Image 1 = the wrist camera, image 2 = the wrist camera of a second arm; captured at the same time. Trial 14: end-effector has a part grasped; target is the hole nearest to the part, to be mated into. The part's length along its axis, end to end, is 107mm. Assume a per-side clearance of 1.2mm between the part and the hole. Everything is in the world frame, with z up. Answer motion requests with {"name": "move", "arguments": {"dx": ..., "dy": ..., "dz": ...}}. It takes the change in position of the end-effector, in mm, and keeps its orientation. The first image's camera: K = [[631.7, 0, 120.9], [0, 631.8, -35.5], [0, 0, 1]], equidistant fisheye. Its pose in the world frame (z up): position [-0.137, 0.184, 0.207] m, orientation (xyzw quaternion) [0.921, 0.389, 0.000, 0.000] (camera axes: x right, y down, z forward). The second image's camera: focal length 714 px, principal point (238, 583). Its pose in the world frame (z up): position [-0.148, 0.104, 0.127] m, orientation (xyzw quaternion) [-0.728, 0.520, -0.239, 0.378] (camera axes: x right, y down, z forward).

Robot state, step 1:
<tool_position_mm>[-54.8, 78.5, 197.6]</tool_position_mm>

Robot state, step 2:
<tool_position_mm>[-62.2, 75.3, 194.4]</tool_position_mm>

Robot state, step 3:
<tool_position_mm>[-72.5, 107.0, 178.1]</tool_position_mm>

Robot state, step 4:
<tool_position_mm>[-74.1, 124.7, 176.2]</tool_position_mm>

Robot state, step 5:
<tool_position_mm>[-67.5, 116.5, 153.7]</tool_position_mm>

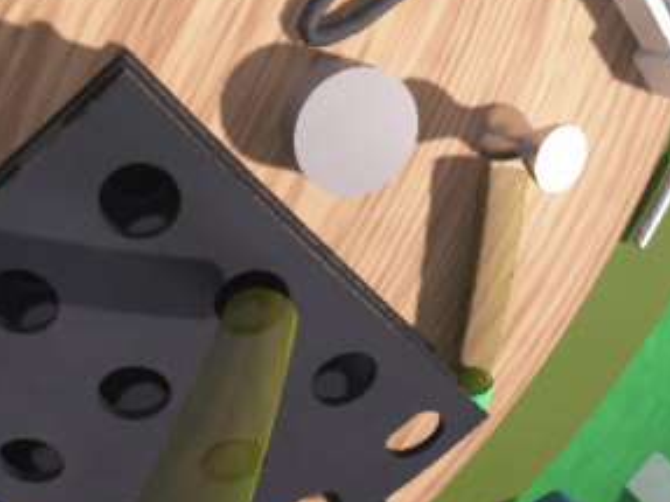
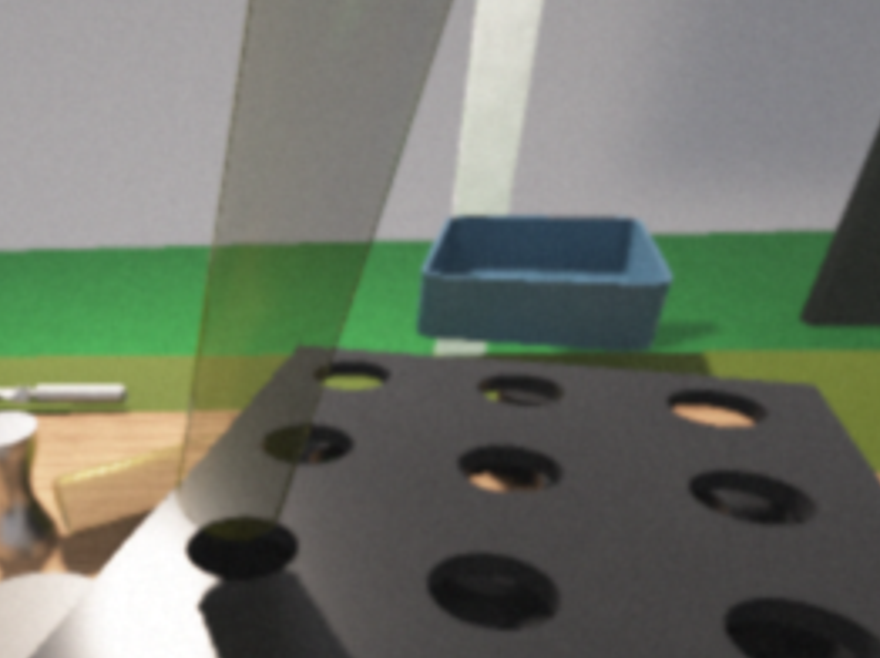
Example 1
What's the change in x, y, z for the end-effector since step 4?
[6.6, -8.2, -22.5]
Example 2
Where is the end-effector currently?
[-67.5, 116.5, 153.7]
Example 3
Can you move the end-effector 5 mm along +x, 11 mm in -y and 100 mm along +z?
{"name": "move", "arguments": {"dx": 5.0, "dy": -11.0, "dz": 100.0}}
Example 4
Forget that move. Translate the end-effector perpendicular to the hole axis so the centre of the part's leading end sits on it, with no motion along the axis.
{"name": "move", "arguments": {"dx": 1.1, "dy": -1.5, "dz": 0.0}}
